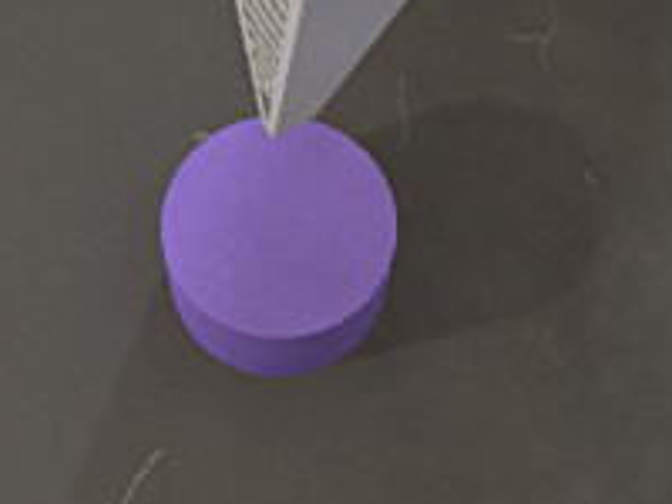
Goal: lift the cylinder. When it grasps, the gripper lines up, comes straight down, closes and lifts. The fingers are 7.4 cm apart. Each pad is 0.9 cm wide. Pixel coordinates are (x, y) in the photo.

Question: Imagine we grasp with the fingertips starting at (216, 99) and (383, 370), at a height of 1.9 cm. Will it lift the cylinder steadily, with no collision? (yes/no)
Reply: yes
